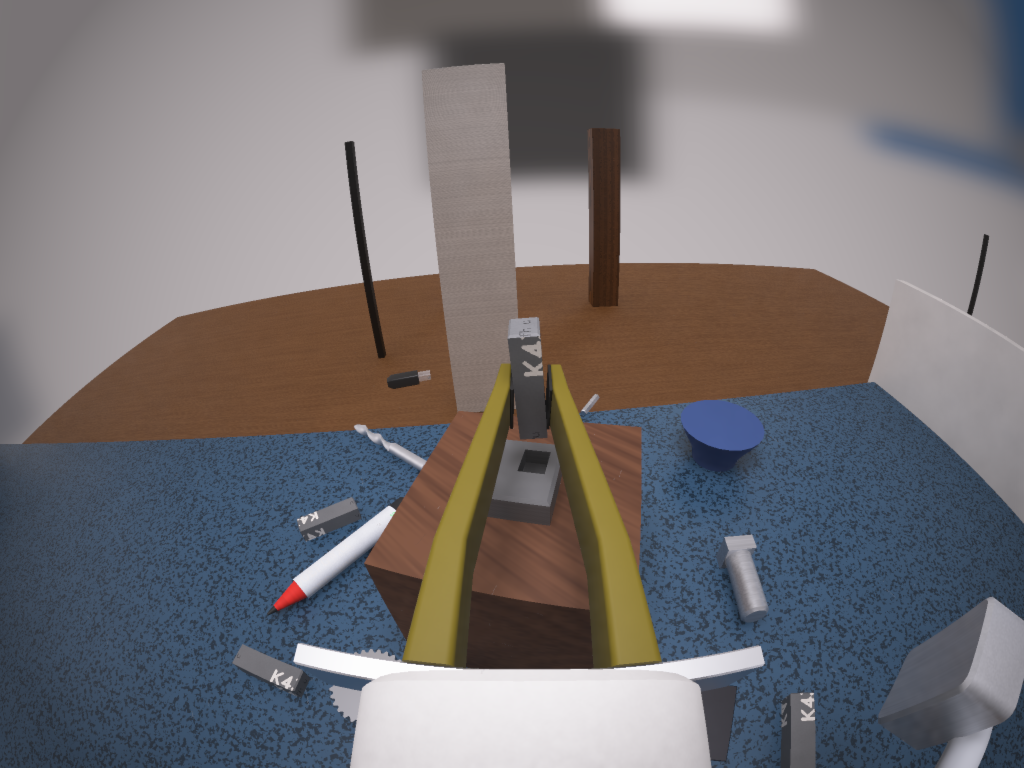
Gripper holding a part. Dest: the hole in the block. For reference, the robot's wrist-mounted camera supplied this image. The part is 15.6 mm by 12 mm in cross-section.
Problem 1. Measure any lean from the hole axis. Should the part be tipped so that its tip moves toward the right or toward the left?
Its tip should move toward the left.
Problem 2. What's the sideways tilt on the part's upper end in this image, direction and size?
Left, 3°
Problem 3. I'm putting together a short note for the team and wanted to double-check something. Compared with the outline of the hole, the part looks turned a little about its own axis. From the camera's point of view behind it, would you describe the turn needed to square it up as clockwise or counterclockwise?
Clockwise
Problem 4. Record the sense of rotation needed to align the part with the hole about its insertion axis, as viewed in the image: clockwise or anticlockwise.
clockwise
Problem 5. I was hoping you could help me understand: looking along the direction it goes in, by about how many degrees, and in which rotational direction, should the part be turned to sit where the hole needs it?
12° clockwise
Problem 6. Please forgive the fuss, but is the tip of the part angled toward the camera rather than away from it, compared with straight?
No
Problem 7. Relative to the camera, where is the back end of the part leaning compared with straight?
Toward the camera
